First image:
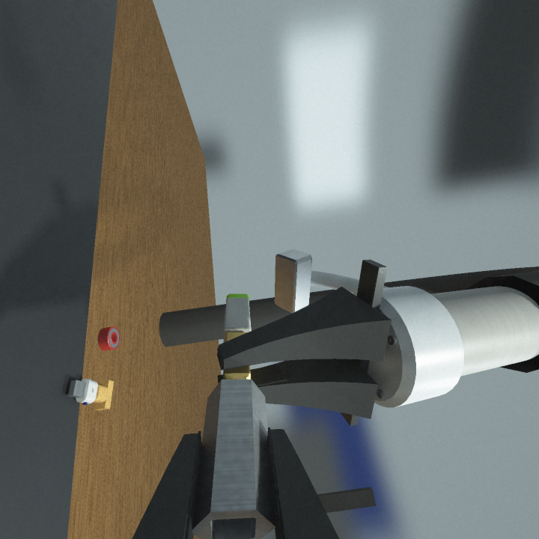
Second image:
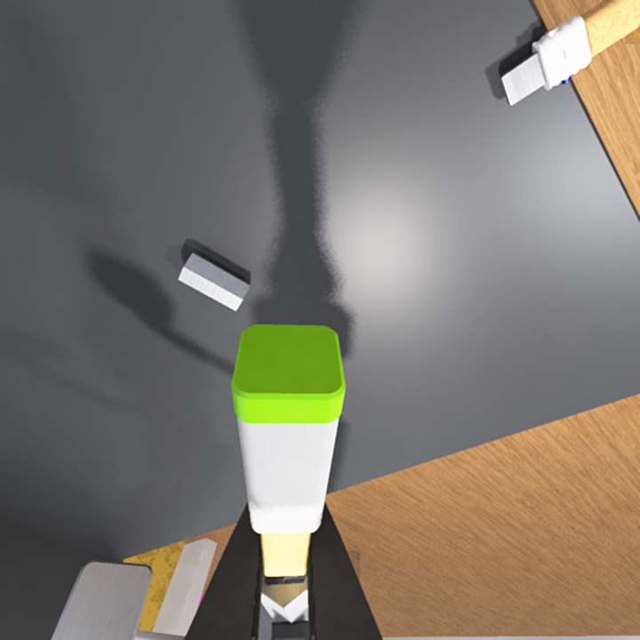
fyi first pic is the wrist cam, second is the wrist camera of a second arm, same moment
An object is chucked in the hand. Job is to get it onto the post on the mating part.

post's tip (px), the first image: [236, 387]
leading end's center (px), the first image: [236, 396]
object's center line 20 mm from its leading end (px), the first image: [235, 441]
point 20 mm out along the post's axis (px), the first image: [236, 423]
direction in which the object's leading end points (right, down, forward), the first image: [-0.06, -0.45, 0.89]
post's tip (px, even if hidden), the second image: [285, 553]
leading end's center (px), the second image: [285, 560]
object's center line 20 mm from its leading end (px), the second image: [292, 577]
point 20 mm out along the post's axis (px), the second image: [285, 573]
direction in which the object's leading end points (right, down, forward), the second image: [-0.08, -0.78, -0.63]
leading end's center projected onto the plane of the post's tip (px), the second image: [285, 553]
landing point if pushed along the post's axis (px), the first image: [236, 387]
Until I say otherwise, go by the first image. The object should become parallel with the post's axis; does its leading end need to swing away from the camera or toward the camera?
away
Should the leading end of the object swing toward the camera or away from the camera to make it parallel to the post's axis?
away
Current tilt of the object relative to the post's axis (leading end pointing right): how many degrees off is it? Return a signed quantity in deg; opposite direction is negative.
0
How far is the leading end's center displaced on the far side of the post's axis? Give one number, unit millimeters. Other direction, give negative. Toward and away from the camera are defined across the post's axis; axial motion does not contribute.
0
